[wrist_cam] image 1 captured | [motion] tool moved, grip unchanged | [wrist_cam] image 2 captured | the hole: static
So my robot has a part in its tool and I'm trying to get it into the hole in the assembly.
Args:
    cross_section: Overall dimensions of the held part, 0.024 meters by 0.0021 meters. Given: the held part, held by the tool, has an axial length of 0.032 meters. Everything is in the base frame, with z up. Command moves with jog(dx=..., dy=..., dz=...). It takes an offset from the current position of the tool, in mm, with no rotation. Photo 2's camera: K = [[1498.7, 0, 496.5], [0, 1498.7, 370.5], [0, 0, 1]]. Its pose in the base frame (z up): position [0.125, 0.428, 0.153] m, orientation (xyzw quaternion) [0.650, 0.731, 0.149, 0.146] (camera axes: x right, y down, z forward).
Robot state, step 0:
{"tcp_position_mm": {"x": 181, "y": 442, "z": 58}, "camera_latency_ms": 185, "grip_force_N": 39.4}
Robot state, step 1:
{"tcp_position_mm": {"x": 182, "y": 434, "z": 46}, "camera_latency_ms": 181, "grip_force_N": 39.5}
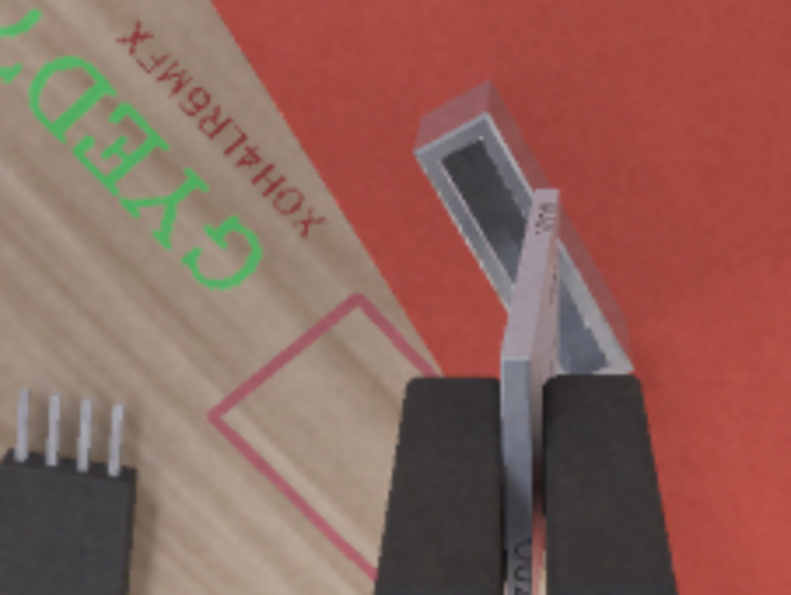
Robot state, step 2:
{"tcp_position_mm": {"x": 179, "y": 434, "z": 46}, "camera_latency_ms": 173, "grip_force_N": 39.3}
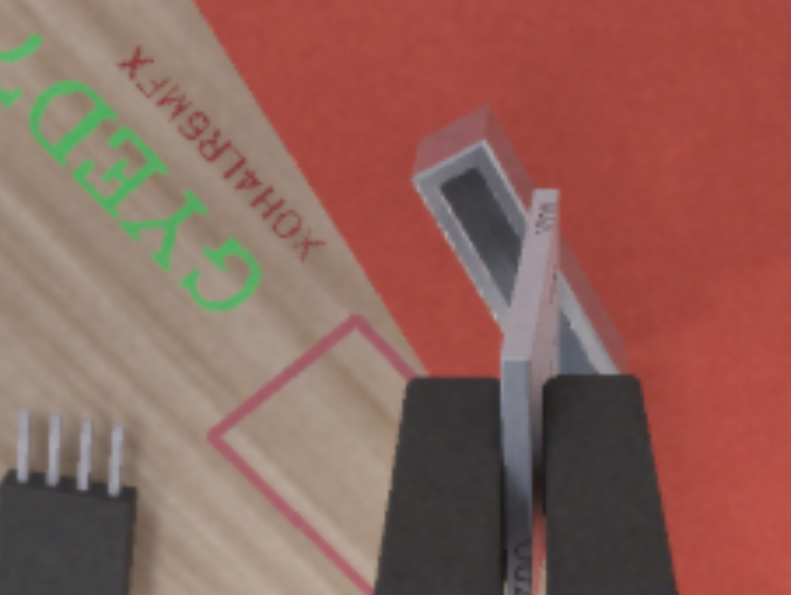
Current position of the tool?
{"x": 179, "y": 434, "z": 46}
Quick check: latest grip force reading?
39.3 N
